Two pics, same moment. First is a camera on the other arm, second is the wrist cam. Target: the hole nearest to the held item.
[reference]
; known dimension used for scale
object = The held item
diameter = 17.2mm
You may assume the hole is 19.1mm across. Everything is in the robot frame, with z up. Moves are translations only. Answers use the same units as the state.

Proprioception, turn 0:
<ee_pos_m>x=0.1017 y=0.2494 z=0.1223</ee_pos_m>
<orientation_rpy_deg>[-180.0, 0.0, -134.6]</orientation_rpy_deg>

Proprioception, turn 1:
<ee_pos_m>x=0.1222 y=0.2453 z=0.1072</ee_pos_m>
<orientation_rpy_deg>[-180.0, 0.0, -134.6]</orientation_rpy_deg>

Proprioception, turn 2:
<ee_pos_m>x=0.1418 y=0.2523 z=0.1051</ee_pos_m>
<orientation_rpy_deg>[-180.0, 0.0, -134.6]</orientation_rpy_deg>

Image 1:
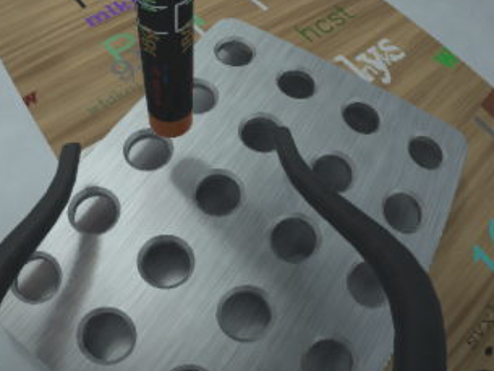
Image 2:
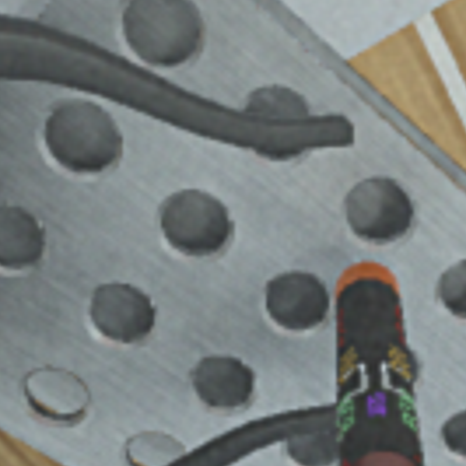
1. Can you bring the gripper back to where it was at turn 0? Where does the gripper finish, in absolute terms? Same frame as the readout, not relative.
x=0.1017 y=0.2494 z=0.1223
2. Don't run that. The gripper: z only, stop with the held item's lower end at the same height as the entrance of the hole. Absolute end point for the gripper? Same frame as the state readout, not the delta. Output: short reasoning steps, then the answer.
Now at x=0.1418 y=0.2523 z=0.1051
Move by x=0.0000 y=0.0000 z=-0.0259
x: 0.1418 + 0.0000 = 0.1418
y: 0.2523 + 0.0000 = 0.2523
z: 0.1051 - 0.0259 = 0.0792
Final answer: x=0.1418 y=0.2523 z=0.0792
